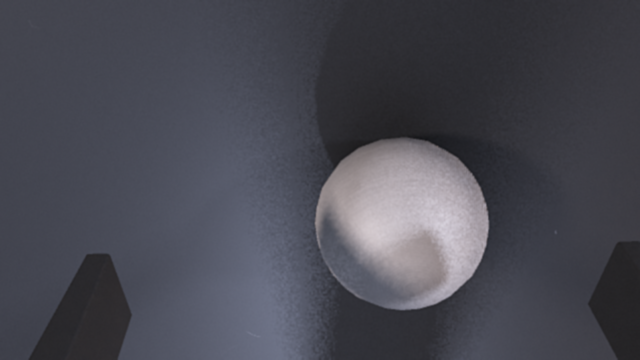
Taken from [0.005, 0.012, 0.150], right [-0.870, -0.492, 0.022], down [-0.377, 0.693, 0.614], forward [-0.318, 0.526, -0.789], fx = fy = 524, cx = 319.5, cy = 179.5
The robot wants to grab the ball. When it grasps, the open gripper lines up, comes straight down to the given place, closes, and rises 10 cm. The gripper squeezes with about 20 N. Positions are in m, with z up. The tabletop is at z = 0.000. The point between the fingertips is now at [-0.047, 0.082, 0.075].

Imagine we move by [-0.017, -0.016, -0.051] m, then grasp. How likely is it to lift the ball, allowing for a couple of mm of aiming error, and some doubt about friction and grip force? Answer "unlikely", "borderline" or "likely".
unlikely

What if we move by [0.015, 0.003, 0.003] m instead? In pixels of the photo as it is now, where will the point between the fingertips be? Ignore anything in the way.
[293, 277]
